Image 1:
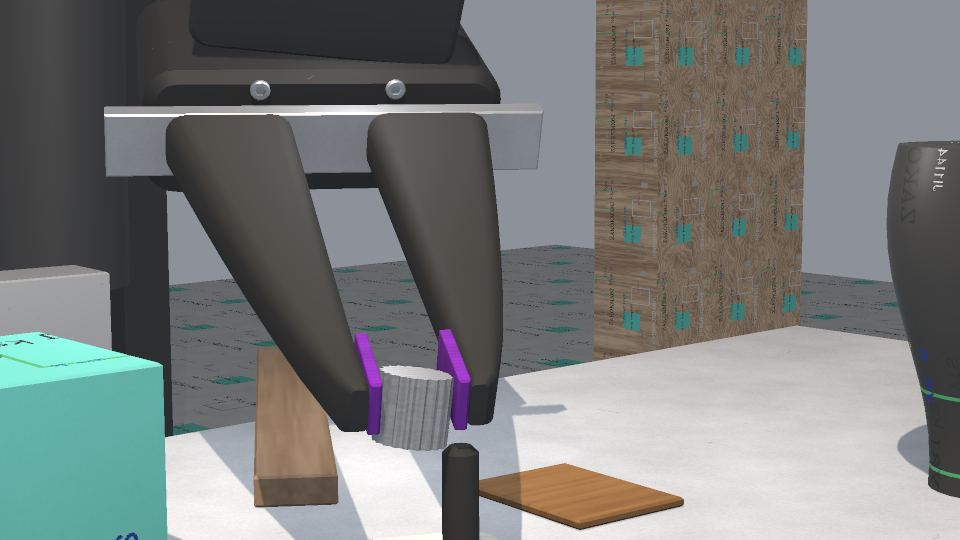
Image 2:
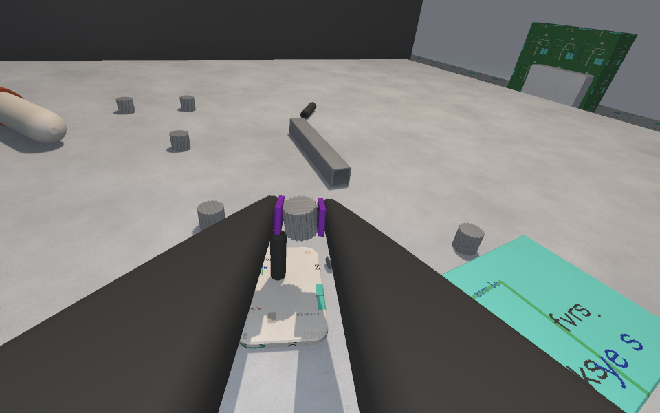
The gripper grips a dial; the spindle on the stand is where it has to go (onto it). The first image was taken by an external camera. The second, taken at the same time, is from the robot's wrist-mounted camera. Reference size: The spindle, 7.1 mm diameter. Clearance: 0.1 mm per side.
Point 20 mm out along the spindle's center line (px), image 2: (278, 192)
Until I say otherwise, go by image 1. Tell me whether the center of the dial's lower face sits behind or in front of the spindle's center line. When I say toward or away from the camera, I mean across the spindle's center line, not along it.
In front
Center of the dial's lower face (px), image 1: (409, 442)
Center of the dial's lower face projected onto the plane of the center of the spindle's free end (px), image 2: (301, 232)
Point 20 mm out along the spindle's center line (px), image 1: (459, 340)
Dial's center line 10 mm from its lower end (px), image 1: (415, 389)
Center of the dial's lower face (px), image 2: (301, 230)
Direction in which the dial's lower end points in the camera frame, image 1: [-0.12, 0.99, 0.09]
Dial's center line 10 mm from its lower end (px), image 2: (299, 211)
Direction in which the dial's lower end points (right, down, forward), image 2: [0.03, 0.83, 0.56]
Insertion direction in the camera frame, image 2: [-0.09, 0.83, 0.55]
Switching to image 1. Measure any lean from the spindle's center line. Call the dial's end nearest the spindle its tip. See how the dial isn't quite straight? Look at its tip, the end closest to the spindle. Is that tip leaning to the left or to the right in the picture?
Left
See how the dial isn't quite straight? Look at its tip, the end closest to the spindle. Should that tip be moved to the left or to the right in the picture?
Right
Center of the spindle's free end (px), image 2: (278, 232)
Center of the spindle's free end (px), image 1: (460, 445)
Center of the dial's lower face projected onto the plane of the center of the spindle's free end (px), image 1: (409, 448)
